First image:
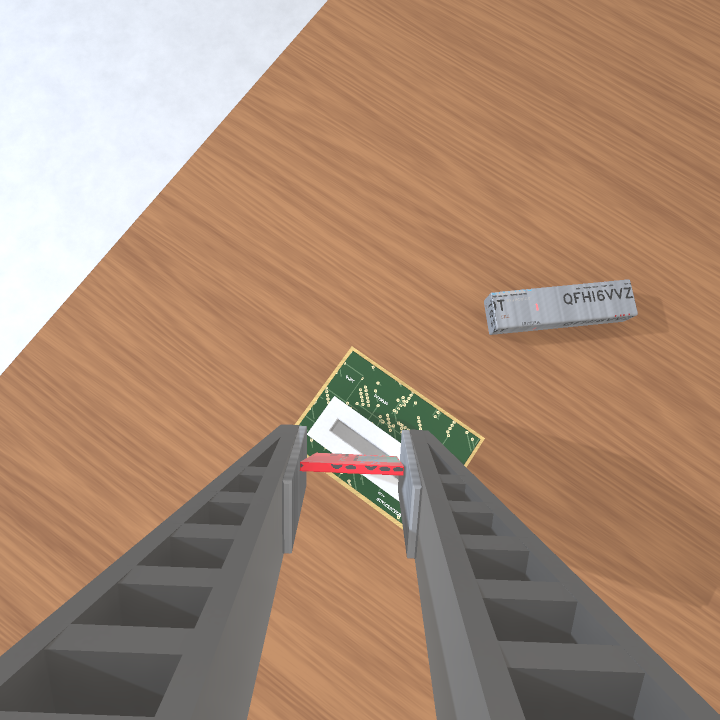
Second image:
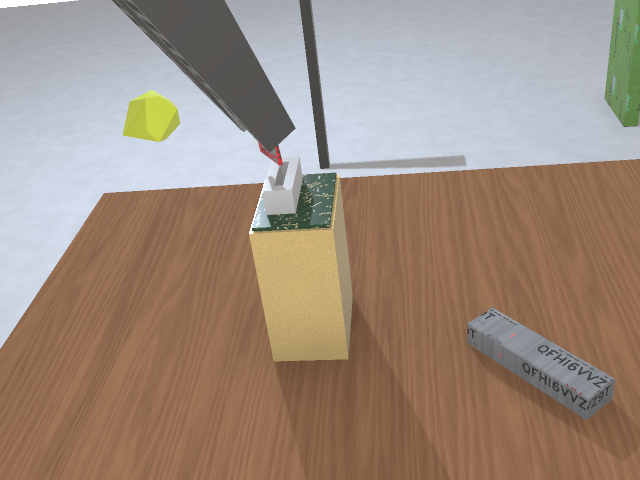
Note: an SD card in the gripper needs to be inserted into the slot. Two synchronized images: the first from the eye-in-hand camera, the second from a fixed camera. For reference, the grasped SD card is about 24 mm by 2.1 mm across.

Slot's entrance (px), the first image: x=367, y=448
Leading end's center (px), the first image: x=356, y=457
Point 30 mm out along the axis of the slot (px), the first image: x=371, y=448
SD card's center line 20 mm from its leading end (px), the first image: x=353, y=464
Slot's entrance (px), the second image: x=281, y=173
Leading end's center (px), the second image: x=271, y=158
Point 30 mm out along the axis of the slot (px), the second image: x=273, y=119
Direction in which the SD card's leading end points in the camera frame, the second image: [0.19, 0.83, 0.52]
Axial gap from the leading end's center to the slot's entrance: 8 mm
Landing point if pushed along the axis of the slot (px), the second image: x=273, y=172
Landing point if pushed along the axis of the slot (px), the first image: x=356, y=457
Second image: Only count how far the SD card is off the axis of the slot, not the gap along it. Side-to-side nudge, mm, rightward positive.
4 mm
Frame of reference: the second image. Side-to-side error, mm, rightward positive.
-4 mm
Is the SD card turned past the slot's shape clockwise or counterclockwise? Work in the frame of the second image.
counterclockwise
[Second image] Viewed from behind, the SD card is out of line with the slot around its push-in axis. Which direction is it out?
Counterclockwise
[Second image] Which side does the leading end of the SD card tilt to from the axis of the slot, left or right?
Right
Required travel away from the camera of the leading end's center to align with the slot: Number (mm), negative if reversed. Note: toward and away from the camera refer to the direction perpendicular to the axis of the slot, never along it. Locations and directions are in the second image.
-2
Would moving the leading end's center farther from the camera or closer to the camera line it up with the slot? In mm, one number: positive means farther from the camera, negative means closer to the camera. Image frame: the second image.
-2
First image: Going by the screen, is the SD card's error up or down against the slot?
The error is down on the screen.
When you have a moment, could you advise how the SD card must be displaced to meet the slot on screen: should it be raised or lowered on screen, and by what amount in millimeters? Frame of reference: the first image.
Raised, 3 mm
